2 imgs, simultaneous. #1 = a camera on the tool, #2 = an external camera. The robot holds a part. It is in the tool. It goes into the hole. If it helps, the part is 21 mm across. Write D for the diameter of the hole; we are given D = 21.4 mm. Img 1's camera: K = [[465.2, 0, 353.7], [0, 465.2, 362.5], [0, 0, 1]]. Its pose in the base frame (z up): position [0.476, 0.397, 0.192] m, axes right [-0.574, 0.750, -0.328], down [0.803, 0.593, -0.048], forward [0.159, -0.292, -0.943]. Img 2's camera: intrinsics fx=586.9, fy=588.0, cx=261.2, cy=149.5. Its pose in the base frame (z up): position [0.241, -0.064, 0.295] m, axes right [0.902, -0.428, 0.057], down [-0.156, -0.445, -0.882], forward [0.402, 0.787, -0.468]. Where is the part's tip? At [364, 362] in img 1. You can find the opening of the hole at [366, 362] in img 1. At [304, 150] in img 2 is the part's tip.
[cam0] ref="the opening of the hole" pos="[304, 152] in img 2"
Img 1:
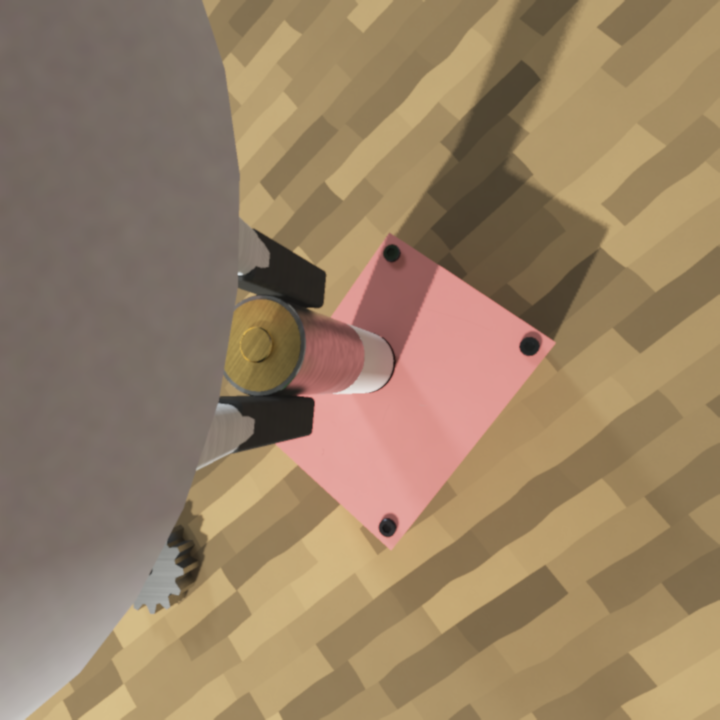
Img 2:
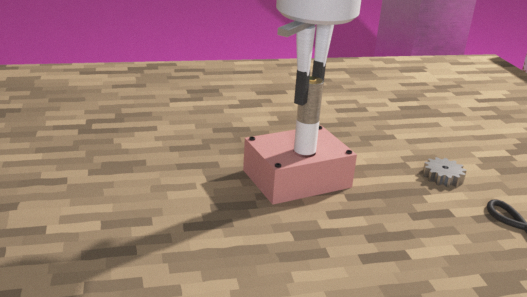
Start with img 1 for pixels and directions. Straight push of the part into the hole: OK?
Yes. It's lined up and straight, so slide it straight in.
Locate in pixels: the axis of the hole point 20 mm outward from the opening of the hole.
[346, 359]
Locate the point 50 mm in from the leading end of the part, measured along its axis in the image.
[301, 352]
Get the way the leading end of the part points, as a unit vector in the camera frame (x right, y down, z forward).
[0.33, 0.05, 0.94]
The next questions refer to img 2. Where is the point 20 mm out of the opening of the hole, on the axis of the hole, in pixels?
[306, 133]
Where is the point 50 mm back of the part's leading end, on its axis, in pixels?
[309, 100]
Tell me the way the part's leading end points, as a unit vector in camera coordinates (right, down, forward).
[-0.06, 0.88, 0.47]
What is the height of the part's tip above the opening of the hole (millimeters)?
2 mm
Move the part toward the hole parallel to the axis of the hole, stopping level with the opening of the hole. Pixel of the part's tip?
[304, 152]
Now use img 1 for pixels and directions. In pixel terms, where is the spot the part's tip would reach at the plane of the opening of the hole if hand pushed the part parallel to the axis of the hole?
[366, 362]
